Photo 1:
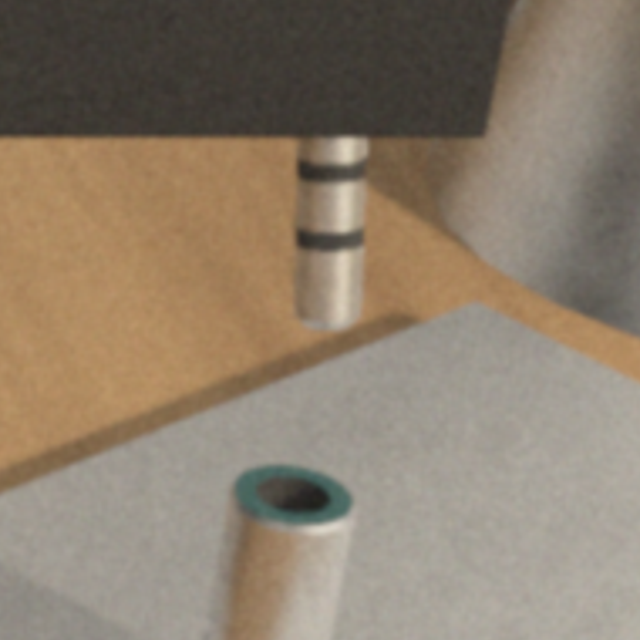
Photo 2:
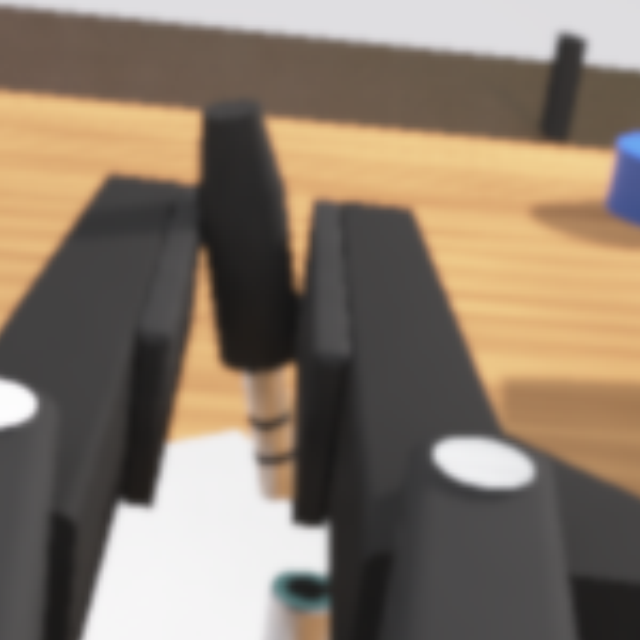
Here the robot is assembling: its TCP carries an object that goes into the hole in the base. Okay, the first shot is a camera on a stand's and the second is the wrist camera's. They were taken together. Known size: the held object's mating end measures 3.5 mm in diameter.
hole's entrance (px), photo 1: (293, 495)
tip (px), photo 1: (326, 323)
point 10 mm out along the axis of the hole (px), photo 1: (325, 323)
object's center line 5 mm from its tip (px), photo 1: (329, 228)
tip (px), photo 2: (278, 496)
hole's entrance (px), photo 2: (306, 588)
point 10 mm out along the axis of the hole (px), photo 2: (321, 489)
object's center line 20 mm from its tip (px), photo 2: (253, 287)
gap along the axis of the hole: 8 mm
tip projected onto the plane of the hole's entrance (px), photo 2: (267, 576)
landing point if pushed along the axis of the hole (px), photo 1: (300, 463)

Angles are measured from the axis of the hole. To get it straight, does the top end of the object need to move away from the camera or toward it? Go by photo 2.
Away

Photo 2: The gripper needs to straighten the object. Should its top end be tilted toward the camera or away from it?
away

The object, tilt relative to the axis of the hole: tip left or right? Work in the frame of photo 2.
right

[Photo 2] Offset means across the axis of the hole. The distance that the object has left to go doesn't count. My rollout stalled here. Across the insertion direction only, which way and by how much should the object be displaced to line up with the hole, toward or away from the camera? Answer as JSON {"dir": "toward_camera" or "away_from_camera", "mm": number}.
{"dir": "toward_camera", "mm": 1}

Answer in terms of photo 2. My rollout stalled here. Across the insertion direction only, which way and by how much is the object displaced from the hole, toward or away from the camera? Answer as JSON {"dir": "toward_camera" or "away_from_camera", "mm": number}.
{"dir": "away_from_camera", "mm": 1}
